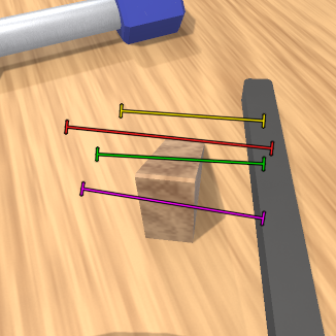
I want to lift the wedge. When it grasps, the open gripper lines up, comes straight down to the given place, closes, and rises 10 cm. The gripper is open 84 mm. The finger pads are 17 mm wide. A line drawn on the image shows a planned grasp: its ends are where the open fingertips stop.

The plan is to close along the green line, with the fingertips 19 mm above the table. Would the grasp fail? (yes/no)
no
